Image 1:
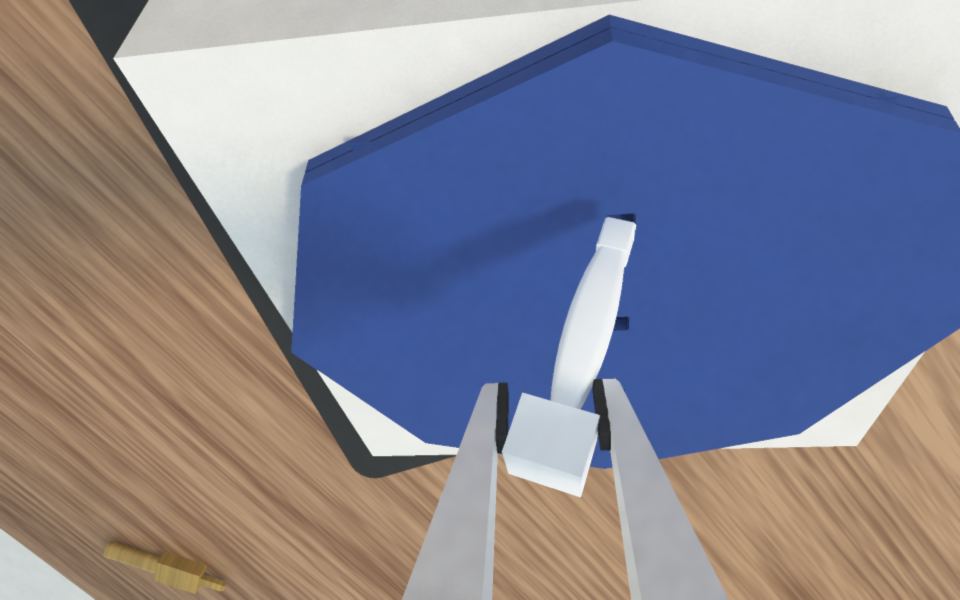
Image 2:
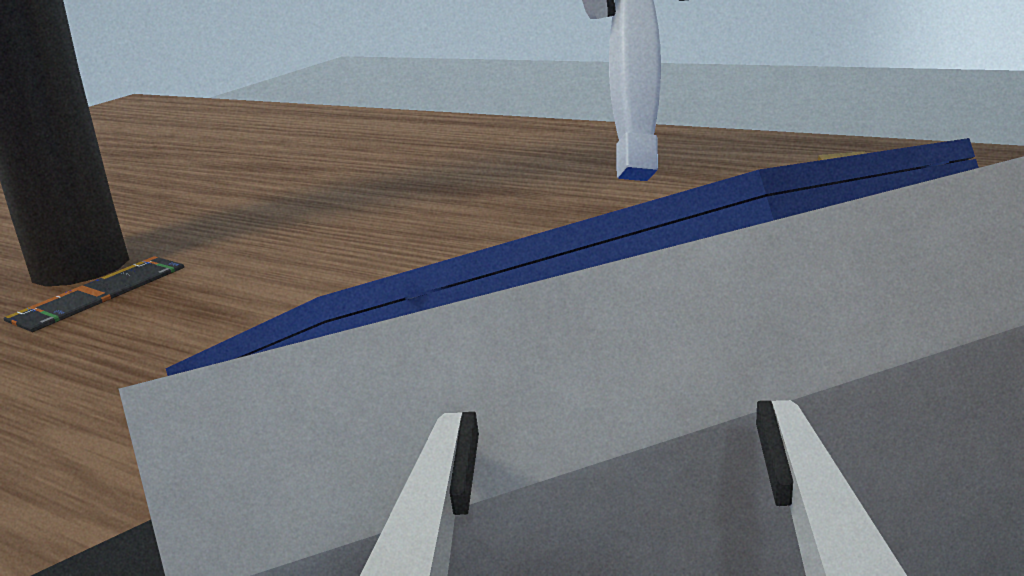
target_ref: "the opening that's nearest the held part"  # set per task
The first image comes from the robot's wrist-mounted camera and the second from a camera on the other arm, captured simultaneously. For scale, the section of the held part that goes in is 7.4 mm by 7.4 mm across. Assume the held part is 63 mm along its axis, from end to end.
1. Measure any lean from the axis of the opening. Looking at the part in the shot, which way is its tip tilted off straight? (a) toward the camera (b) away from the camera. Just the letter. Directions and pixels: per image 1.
a

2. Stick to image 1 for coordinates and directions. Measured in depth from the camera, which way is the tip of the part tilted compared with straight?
Toward the camera

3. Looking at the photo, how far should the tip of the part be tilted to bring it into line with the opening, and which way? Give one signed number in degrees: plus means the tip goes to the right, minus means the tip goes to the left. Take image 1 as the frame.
-19°

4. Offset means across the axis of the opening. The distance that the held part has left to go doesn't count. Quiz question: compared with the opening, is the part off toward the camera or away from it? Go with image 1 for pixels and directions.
Toward it

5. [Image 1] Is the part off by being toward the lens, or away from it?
Toward the lens, 10.6 mm.
